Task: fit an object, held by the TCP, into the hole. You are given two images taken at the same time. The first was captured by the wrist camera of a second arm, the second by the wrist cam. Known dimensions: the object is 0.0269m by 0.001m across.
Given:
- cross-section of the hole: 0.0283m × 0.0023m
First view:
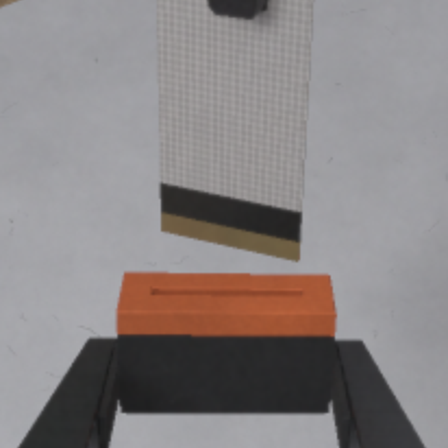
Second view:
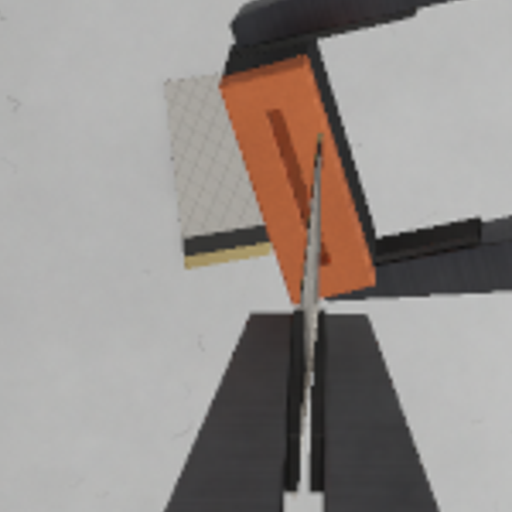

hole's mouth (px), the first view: [227, 291]
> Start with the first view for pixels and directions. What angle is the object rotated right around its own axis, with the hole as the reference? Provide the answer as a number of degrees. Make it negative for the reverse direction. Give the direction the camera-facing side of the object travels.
-22
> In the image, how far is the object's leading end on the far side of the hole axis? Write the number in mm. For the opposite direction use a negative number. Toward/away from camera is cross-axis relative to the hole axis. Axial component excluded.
-2.7
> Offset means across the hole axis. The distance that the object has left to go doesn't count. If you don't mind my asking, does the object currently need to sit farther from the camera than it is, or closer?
farther
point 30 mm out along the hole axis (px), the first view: [230, 145]
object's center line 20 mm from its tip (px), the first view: [230, 144]
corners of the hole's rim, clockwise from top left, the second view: [266, 112], [280, 108], [329, 263], [316, 266]
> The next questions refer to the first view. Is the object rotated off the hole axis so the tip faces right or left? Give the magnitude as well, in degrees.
0 degrees
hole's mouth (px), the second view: [298, 189]
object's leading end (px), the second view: [311, 212]
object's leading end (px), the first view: [229, 245]
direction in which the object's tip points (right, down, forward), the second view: [-0.03, -0.35, 0.94]
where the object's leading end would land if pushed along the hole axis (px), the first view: [228, 299]
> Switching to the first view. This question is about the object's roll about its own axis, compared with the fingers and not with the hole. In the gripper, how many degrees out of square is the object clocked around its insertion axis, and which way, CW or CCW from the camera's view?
4° CW
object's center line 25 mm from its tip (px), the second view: [309, 283]
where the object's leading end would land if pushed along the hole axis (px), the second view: [314, 184]
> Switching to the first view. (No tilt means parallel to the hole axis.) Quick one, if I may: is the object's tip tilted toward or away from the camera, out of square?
Away
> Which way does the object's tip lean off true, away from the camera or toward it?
Away
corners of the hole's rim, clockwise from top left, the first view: [153, 287], [301, 289], [302, 295], [152, 294]
